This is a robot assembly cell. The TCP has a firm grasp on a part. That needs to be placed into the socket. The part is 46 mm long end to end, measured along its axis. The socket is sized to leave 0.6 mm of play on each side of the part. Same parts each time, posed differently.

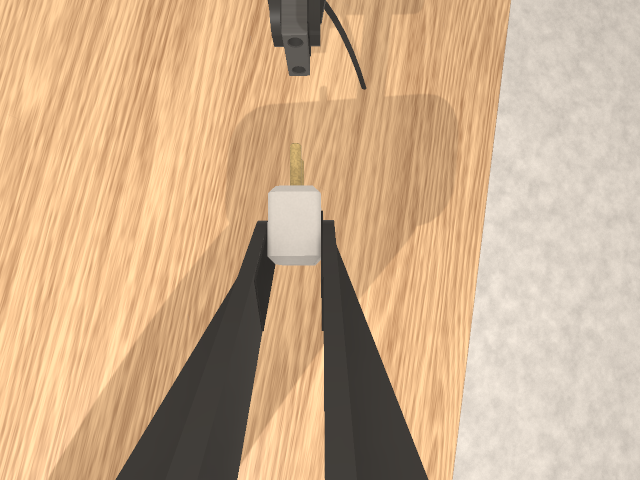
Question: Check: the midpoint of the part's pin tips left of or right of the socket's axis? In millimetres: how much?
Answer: 0.0 mm
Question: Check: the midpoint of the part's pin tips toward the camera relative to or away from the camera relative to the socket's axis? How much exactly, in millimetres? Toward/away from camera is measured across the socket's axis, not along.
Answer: 0.0 mm
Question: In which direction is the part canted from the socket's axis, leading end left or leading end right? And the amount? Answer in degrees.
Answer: 0°
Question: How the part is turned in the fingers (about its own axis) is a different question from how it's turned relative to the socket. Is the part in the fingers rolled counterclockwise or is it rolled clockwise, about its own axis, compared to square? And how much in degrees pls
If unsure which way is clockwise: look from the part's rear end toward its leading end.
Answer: 0°
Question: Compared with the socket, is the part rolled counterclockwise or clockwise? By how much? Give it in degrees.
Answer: 0°
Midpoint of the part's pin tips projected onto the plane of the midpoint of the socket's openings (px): [297, 57]
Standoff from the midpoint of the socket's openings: 41.3 mm

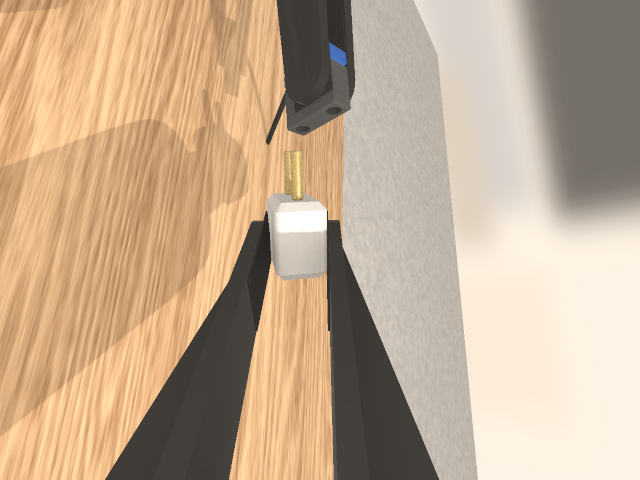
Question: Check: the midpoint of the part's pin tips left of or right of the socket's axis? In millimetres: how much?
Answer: 11.0 mm left
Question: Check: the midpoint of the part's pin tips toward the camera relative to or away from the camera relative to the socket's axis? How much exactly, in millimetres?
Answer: 11.8 mm toward
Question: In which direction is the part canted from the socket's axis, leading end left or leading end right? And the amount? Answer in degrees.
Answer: 3° right
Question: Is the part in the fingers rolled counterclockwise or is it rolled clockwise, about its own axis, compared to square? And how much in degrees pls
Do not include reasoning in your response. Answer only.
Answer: 13° clockwise
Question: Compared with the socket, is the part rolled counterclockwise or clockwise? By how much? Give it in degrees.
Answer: 33° counterclockwise
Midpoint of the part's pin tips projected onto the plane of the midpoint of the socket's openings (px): [289, 107]
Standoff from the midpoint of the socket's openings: 17.6 mm

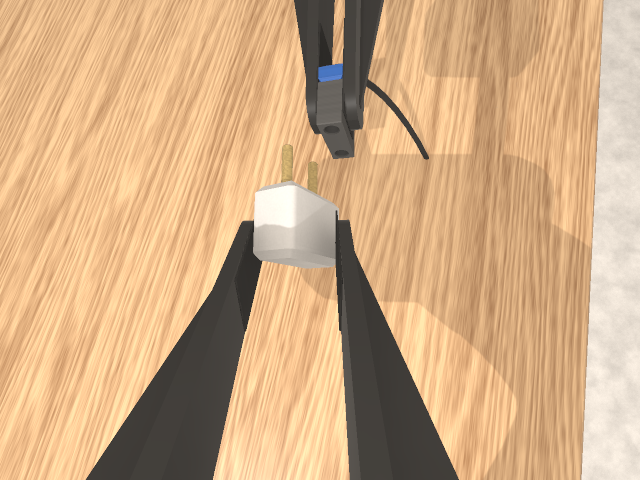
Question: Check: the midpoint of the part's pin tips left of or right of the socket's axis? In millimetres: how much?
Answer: 14.8 mm left
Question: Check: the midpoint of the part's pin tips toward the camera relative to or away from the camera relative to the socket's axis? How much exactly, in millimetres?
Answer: 4.2 mm away
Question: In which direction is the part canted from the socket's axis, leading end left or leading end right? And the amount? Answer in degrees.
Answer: 2° left
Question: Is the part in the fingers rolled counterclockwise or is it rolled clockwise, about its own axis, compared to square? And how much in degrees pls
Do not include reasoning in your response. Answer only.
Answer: 30° counterclockwise
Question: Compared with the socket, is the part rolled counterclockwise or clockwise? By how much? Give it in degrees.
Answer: 15° counterclockwise
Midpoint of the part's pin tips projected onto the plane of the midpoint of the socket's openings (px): [301, 146]
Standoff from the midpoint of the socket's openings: 4.2 mm

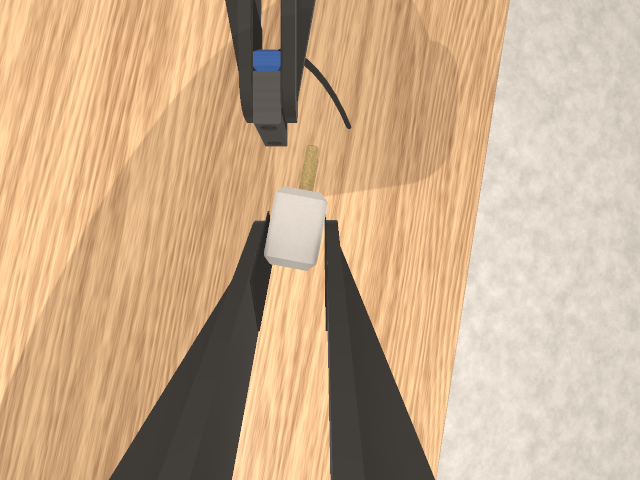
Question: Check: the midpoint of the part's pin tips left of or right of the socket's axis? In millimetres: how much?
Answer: 16.4 mm right
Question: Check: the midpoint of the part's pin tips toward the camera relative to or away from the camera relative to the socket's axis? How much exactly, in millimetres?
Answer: 2.6 mm away
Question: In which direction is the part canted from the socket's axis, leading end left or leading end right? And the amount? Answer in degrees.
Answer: 11° right
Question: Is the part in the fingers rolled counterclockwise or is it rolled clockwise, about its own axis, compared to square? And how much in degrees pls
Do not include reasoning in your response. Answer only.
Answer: 0°
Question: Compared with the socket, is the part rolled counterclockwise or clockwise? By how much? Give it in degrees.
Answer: 1° counterclockwise
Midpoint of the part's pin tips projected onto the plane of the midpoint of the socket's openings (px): [313, 139]
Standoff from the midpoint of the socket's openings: 5.6 mm

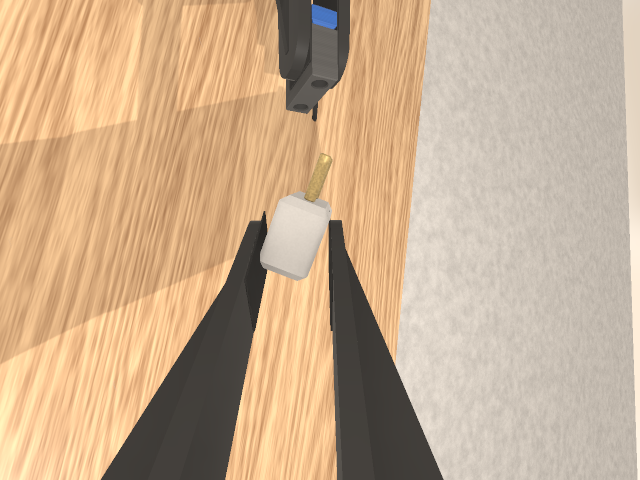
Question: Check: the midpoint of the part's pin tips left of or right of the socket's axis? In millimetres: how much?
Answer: 6.6 mm right
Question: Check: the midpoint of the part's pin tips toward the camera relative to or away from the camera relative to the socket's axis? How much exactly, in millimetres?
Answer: 2.9 mm away
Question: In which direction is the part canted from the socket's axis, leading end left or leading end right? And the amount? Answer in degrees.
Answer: 21° right
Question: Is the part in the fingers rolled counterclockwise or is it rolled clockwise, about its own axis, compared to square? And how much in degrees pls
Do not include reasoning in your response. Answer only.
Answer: 3° counterclockwise
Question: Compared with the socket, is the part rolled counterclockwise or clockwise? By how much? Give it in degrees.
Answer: 24° counterclockwise
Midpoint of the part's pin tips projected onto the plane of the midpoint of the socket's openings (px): [326, 100]
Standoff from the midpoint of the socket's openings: 22.3 mm

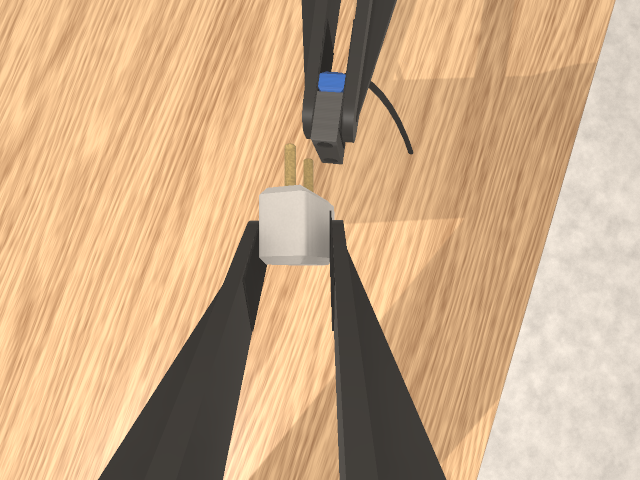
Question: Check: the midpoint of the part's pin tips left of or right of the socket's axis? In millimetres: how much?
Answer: 11.5 mm left
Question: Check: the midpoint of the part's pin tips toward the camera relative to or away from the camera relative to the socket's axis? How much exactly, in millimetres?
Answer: 1.6 mm away
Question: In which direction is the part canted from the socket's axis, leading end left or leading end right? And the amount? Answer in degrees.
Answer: 8° left
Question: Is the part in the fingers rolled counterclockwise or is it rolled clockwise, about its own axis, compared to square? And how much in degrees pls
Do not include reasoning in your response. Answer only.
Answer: 19° counterclockwise
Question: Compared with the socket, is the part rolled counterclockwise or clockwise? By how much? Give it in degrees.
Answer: 11° counterclockwise
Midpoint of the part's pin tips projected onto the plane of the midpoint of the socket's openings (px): [300, 150]
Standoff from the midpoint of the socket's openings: 1.0 mm

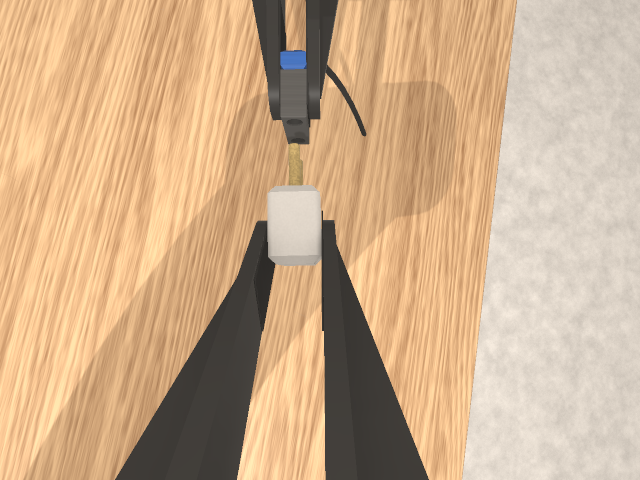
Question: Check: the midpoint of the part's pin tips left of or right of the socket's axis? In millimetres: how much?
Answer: 0.3 mm left
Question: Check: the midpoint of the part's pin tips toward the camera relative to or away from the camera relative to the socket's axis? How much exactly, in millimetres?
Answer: 0.4 mm away
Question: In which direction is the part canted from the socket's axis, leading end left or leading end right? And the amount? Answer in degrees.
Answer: 1° left
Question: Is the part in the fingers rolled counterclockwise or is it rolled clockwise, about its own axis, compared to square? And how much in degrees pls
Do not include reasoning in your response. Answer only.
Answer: 0°
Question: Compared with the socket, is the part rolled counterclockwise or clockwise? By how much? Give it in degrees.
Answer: 0°
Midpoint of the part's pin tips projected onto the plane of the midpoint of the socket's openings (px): [295, 132]
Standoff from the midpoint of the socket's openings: 8.6 mm

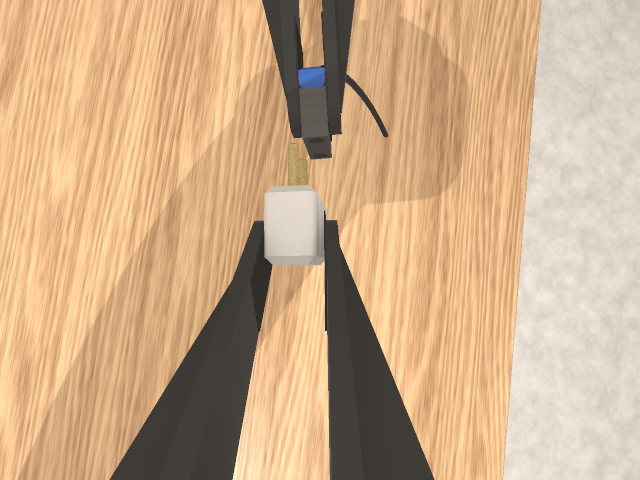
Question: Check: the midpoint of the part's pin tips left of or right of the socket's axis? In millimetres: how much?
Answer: 8.3 mm left
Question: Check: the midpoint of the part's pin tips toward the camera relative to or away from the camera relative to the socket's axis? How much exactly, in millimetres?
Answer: 1.7 mm away
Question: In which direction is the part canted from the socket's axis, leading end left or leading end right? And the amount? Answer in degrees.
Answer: 3° right
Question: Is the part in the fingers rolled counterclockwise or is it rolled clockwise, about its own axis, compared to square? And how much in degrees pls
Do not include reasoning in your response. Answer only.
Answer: 7° counterclockwise
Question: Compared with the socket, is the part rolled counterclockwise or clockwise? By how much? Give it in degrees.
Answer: 3° counterclockwise
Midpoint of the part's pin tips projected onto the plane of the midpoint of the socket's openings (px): [298, 151]
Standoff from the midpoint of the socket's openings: 0.6 mm
